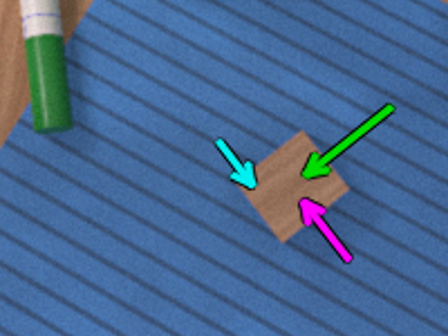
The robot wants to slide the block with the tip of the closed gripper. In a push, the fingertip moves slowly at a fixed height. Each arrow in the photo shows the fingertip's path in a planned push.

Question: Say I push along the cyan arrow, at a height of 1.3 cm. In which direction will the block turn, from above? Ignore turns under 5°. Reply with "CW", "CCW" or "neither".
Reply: CCW
